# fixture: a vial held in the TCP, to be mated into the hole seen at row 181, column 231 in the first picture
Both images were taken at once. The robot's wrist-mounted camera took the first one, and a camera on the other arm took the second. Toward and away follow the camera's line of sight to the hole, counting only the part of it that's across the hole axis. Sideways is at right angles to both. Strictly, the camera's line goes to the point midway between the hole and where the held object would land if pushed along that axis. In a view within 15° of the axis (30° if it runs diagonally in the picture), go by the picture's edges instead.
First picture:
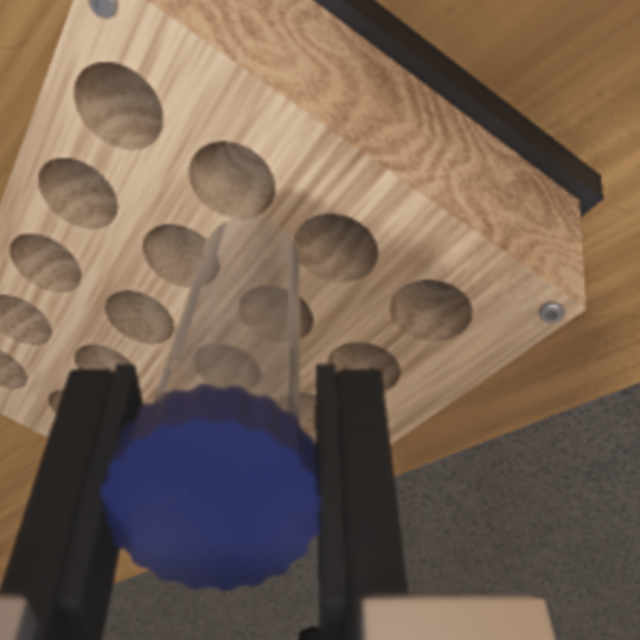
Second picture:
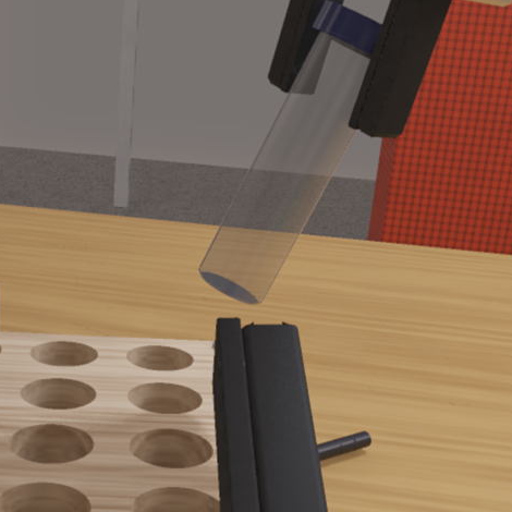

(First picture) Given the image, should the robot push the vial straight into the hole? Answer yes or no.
No. Tilt the vial's tail end 4° left and 22° to the far side, pivoting on its tip. Move the vial 10 mm left and 12 mm to the far side. Then guide it straight in.
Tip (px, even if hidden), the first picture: [250, 261]
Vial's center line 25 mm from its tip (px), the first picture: [241, 318]
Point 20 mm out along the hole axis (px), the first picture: [206, 233]
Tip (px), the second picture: [229, 287]
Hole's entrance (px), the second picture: [165, 397]
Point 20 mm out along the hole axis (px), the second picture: [170, 330]
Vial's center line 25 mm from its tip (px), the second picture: [275, 201]
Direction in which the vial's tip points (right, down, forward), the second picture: [-0.43, 0.85, 0.29]
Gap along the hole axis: 35 mm
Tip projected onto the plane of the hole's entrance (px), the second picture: [217, 413]
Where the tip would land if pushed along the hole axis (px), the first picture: [292, 162]

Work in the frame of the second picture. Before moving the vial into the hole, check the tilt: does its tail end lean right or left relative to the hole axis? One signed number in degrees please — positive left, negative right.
-22

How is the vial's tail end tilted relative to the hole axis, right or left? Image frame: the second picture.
Right
